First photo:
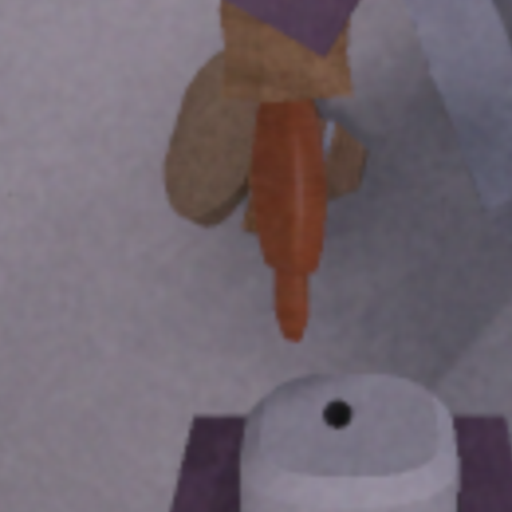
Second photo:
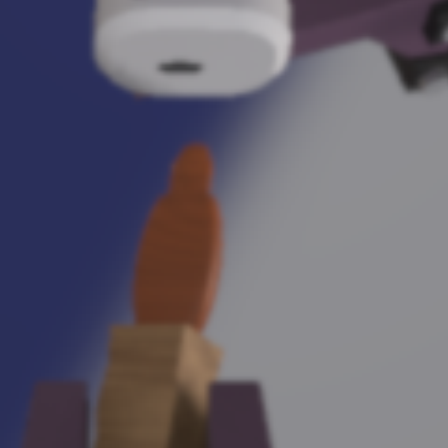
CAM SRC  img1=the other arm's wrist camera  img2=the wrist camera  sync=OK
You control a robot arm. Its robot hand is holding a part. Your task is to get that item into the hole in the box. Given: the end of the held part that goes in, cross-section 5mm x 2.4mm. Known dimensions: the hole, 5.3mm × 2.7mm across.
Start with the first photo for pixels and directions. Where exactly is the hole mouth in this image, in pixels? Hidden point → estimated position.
(337, 413)
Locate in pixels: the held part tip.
(292, 338)
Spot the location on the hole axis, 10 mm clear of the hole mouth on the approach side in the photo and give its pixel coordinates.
(339, 304)
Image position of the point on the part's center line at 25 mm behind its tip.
(285, 46)
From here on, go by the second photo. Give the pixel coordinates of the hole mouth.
(180, 67)
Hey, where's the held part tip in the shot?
(195, 146)
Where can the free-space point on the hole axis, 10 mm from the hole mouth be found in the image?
(180, 150)
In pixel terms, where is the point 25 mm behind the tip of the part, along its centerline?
(161, 380)
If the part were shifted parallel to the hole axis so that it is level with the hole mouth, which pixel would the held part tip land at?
(194, 84)
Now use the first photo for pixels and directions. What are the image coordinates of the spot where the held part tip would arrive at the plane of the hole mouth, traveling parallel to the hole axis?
(291, 423)
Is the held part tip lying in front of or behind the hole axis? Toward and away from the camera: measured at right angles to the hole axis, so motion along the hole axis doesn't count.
In front
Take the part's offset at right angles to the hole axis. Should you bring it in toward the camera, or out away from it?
Out away from it
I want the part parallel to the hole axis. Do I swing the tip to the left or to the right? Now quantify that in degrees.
Left, 2°
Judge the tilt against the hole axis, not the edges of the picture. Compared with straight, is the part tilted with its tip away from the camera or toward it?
It's tilted with its tip toward the camera.
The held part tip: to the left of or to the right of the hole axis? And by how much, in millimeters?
Left, 4.0 mm
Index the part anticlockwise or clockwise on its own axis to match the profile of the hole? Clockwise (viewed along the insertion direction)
Clockwise
